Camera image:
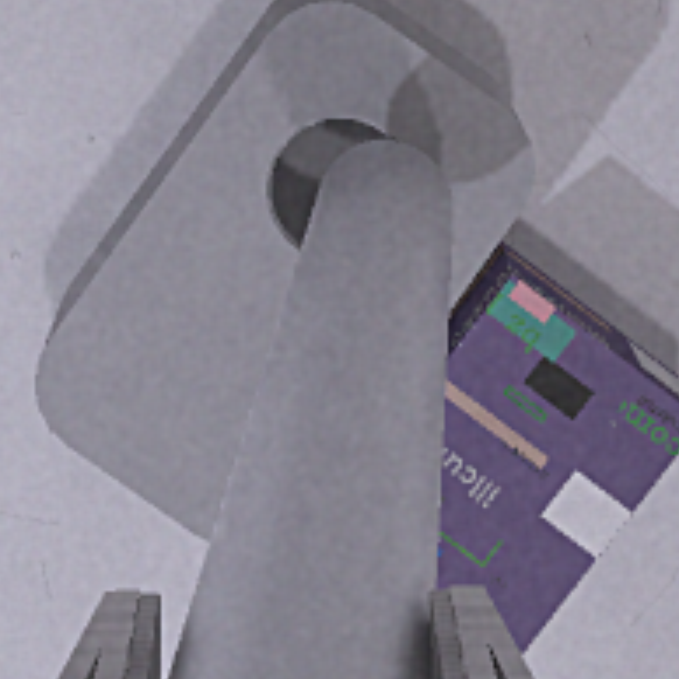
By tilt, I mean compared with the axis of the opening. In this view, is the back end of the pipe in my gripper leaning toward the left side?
Yes

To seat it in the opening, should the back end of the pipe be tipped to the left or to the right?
right

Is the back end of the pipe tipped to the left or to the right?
left

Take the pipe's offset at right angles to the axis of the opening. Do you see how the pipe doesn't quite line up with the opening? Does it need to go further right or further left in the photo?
It needs to go further left.
